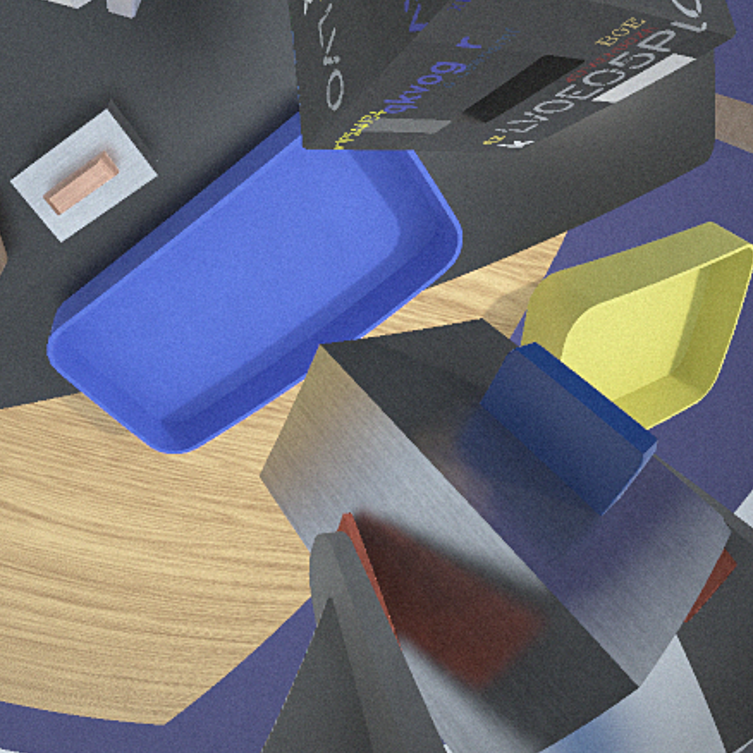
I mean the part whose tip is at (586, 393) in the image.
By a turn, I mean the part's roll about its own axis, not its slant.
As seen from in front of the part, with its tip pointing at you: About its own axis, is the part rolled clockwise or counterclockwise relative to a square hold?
counterclockwise
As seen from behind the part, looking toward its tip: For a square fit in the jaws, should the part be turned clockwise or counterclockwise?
counterclockwise
